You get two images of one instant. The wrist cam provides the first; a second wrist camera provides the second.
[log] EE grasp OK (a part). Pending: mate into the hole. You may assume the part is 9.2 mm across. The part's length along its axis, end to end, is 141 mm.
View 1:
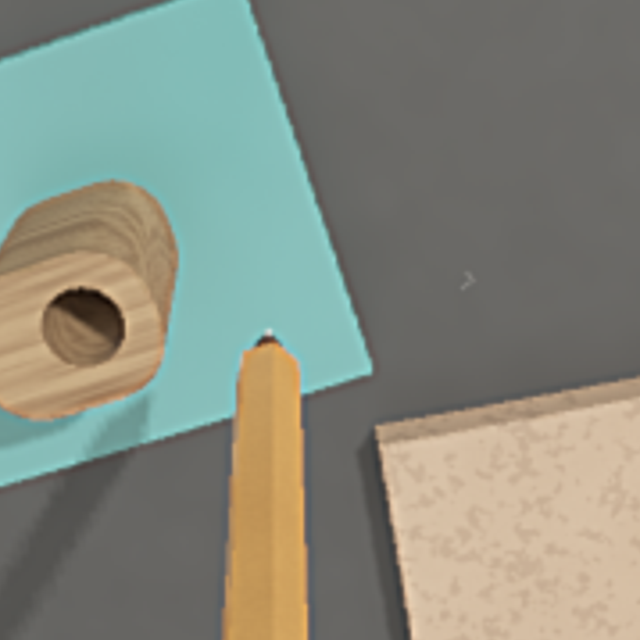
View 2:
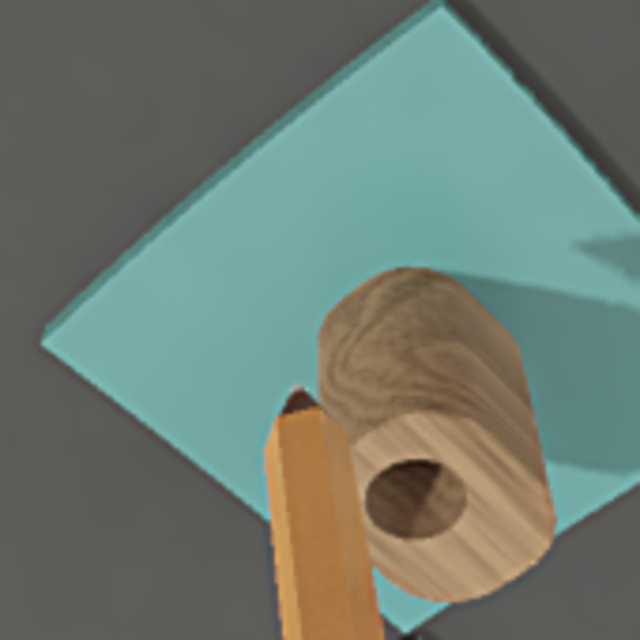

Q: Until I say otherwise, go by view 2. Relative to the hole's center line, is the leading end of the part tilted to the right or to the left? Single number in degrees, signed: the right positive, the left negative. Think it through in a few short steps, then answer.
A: Leading end at (297, 386)
30 mm back along its center line: (318, 531)
If it were straight, that would be at (297, 536)
The difference has a component of 21.4 px to the right
At about 10.03 px/mm, that's 21.4 / 10.03 = 2.1 mm
Its back end leans asin(2.1 / 30) = 4° that way, so its leading end points to the left
Answer: -4

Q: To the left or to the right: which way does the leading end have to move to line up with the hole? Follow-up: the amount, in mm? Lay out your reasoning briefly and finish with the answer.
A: Leading end at (297, 386), hole at (415, 500)
Gap along the axis ≈ 12.0 mm
Pushed straight in, it lands at (298, 338)
Its miss has a component of 108.7 px to the left
Scale that way ≈ 7.97 px/mm
Offset = 108.7 / 7.97 = 13.6 mm
Answer: Right, 13.6 mm

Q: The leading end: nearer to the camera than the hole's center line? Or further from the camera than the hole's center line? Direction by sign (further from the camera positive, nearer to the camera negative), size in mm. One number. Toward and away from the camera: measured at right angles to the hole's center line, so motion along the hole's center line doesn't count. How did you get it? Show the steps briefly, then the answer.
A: View 2: leading end at (297, 386), hole at (415, 500)
View 1: leading end at (268, 333), hole at (83, 327)
Let g be the gap along the axis, d the offset away from view 2's camera, and s the offset to the right in view 2
s ≈ -13.6 mm
In view 2 it looks -14.9 mm out along the axis: 0.58 g + 0.81 d + 0.05 s = -14.9
In view 1 it looks 26.4 mm across the axis (right is positive): -1.0 d - 0.02 s = 26.4
Solving: g = 12.0 mm, d = -26.1 mm
Answer: -26.1

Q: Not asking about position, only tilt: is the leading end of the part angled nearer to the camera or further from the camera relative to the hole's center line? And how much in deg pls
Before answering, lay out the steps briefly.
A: If it were straight, the part would be seen about 31° from end-on
It's seen about 30° from end-on
Its back end leans 31 - 30 = 1° nearer to the camera, so its leading end points further from the camera
Answer: Further, 1 degree

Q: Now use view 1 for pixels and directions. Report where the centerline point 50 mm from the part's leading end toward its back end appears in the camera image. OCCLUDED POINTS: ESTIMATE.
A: (266, 515)

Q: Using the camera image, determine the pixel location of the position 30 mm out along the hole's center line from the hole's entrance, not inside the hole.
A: (58, 404)

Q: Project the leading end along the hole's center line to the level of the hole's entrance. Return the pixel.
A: (267, 305)
